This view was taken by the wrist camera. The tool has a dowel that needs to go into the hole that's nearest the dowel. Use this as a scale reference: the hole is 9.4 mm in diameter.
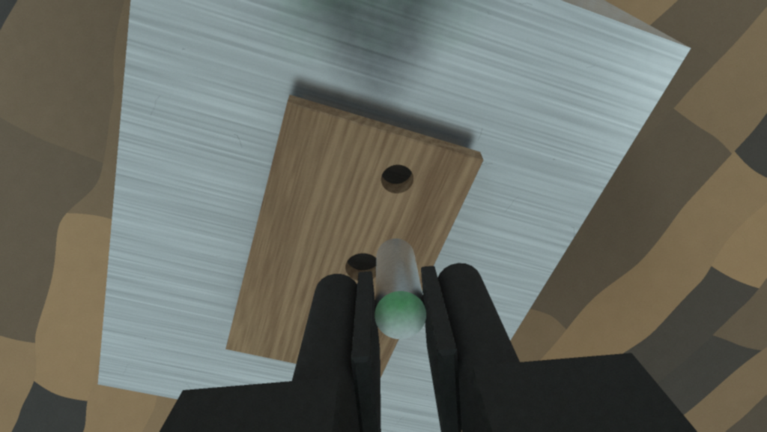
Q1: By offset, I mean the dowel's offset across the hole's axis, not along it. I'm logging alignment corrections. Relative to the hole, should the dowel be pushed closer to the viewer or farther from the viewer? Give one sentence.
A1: It should be pushed farther from the viewer.
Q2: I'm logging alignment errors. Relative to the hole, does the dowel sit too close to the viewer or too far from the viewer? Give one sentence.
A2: It sits too close to the viewer.
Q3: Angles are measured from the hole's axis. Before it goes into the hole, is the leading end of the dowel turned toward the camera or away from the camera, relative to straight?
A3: away
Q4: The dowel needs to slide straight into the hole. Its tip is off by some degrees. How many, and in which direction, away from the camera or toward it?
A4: 19.3 degrees, away from the camera.
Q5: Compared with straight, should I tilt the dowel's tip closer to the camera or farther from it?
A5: Closer to the camera.
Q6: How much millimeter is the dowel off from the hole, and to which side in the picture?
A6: 2 mm to the left
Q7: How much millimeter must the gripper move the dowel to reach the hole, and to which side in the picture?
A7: 2 mm to the right
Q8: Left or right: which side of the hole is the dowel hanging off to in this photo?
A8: left
